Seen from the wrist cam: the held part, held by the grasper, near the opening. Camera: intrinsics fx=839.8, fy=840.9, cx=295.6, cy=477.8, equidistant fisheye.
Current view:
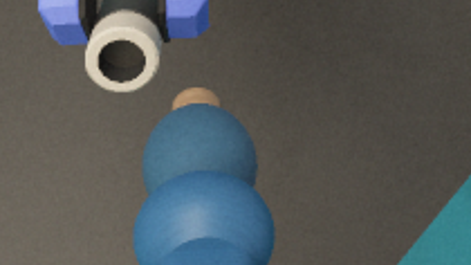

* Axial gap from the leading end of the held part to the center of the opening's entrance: 14.6 mm
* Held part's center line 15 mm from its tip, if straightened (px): (194, 174)
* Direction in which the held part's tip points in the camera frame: [-0.12, -0.82, 0.57]
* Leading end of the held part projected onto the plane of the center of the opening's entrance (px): (198, 57)
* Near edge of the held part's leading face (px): (199, 86)
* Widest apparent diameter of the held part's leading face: 49 px
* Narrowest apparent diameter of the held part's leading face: 41 px
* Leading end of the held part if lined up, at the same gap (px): (110, 111)
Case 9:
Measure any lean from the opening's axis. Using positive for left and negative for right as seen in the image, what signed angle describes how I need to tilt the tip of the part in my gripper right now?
-3°
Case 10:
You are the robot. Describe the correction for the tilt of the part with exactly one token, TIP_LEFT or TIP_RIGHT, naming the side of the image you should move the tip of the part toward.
TIP_RIGHT
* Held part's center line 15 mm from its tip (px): (200, 179)
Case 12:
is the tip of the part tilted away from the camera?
no
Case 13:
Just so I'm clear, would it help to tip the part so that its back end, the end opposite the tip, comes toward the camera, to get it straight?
Yes
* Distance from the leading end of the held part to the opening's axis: 9.9 mm
